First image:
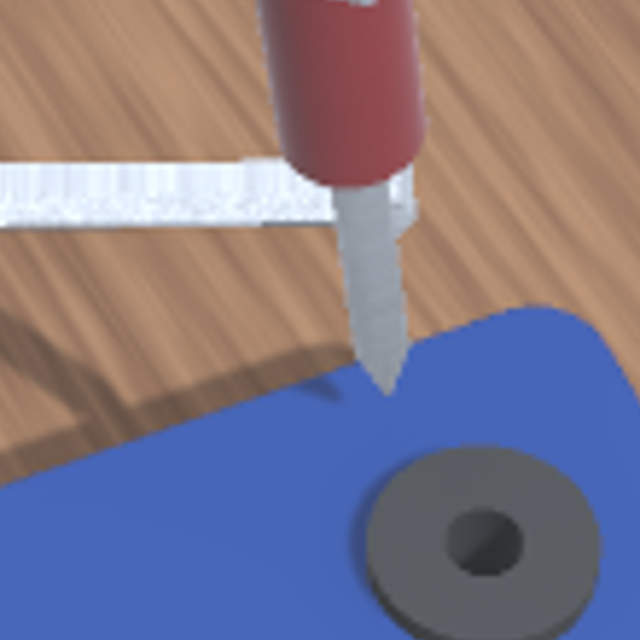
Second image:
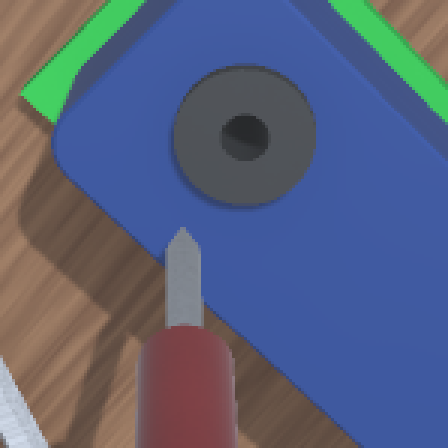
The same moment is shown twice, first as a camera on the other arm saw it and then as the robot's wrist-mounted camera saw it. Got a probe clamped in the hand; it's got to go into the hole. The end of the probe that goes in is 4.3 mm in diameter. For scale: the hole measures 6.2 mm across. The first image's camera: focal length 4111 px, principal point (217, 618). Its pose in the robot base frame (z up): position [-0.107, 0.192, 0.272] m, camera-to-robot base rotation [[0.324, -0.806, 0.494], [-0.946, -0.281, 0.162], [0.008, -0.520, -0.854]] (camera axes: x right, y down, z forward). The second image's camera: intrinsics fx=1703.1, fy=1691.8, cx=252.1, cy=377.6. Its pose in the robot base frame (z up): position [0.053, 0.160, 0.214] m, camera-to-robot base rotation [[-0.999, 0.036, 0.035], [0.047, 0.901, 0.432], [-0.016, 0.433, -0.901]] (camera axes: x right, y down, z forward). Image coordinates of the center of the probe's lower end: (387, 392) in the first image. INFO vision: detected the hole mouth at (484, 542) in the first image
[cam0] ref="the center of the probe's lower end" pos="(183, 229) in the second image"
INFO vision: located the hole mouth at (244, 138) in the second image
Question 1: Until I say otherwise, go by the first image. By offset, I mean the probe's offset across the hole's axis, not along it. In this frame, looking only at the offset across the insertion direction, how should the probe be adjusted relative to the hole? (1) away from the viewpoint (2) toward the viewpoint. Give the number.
2
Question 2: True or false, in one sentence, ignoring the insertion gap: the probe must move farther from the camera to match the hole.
False, it must not move farther from the camera.
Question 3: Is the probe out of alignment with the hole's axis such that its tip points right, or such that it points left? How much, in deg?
right, 7°
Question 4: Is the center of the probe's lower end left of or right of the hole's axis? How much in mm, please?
left, 8 mm
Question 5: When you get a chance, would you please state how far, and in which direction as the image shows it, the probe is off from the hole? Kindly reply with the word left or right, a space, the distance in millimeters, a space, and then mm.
left 8 mm
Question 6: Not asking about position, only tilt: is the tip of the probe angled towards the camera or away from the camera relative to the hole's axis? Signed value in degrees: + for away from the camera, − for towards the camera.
2
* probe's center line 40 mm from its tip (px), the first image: (343, 71)
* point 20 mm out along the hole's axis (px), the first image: (501, 394)
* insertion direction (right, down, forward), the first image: [-0.01, 0.52, 0.85]
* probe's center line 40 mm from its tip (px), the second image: (185, 396)
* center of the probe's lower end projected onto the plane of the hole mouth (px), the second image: (184, 219)
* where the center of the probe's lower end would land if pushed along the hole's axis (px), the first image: (385, 419)
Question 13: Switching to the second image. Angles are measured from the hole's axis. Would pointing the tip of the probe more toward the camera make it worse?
Yes
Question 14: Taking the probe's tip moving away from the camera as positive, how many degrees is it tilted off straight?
-6°
